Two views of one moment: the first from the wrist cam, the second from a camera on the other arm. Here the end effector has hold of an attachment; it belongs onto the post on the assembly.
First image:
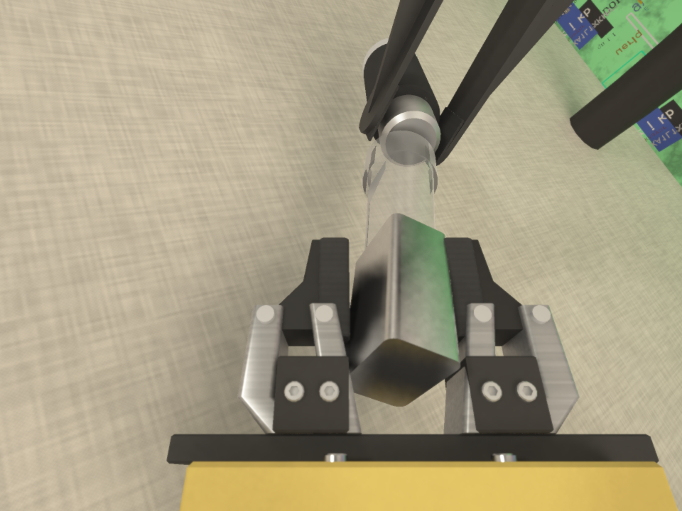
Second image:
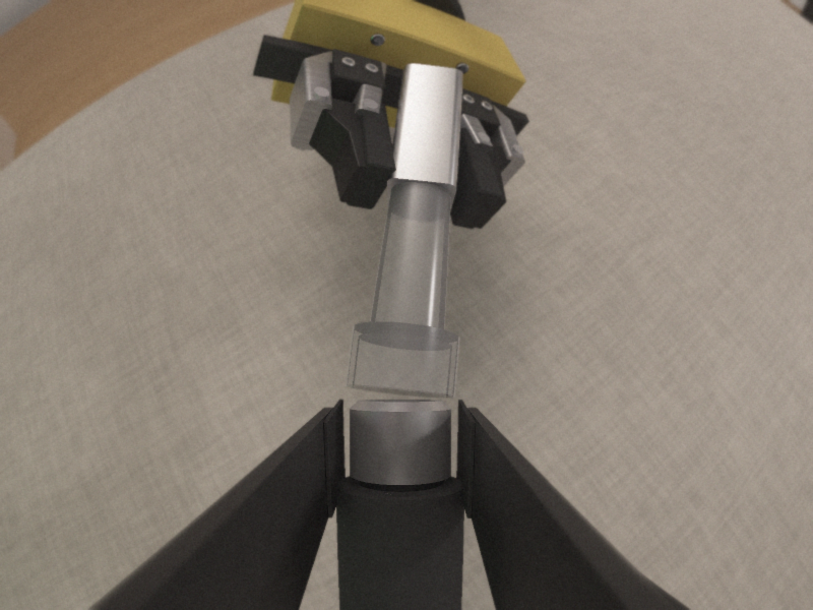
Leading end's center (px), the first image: (399, 162)
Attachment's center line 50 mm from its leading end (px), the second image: (418, 216)
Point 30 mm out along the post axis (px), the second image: (400, 278)
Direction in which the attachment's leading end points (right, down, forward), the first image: [0.12, -0.69, 0.72]
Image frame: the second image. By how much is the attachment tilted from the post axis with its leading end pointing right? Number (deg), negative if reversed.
-6
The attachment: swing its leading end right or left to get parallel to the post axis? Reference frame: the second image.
Right
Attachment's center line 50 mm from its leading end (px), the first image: (398, 242)
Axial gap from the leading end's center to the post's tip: 2 mm
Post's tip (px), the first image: (410, 142)
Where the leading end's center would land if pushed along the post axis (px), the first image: (399, 160)
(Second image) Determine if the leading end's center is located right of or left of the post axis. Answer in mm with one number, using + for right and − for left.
0
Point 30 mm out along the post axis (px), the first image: (422, 183)
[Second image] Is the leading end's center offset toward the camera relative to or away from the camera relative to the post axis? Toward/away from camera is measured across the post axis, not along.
Away
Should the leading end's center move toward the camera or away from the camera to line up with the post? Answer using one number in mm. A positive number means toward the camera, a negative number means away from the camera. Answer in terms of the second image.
9
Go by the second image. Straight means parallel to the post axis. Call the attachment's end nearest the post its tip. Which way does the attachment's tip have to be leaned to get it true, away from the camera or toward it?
Away
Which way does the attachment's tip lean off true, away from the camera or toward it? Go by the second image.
Toward
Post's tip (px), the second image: (400, 400)
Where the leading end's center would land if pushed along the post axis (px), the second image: (399, 399)
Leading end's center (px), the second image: (399, 392)
